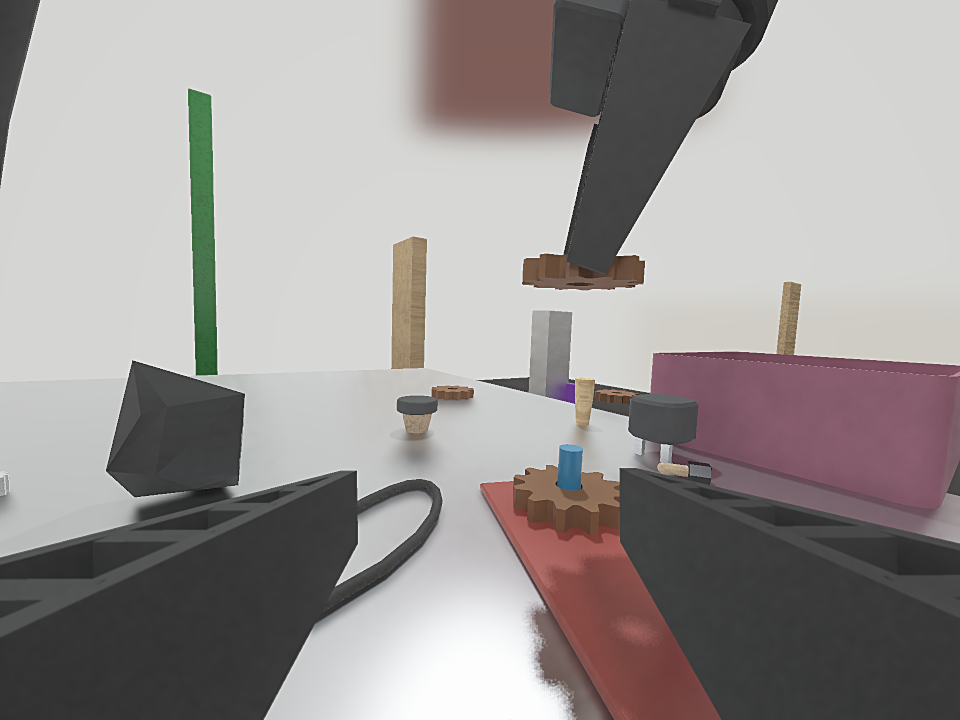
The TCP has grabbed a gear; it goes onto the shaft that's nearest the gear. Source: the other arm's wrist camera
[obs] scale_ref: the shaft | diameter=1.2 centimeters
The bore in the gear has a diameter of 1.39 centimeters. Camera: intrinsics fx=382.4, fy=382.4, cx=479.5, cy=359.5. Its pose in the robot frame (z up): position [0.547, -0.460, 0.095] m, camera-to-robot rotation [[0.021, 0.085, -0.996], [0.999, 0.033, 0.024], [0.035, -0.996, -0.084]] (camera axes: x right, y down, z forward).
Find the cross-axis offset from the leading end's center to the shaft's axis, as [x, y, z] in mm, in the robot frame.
[0.7, -0.1, 0.0]
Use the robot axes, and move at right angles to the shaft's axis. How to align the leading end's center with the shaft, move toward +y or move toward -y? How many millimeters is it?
0 mm
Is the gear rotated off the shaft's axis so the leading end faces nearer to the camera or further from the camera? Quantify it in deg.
0°
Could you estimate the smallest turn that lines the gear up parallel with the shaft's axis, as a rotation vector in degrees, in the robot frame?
[0, 0, 0]
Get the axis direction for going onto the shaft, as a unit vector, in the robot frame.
[0.00, 0.00, -1.00]
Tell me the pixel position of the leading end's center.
[580, 284]
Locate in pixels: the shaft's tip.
[571, 447]
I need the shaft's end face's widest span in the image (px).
24
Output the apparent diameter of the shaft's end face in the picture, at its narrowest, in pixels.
7
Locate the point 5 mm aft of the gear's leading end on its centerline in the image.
[580, 274]
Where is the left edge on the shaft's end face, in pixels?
[559, 446]
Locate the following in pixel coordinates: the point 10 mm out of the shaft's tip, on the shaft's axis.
[572, 428]
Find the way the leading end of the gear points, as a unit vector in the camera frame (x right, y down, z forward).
[-0.04, 1.00, 0.08]
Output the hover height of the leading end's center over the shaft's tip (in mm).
83
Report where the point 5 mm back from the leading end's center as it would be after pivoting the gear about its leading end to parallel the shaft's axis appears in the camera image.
[580, 274]
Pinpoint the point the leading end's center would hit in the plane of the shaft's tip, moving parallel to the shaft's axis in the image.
[570, 447]
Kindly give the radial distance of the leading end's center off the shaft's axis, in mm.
1
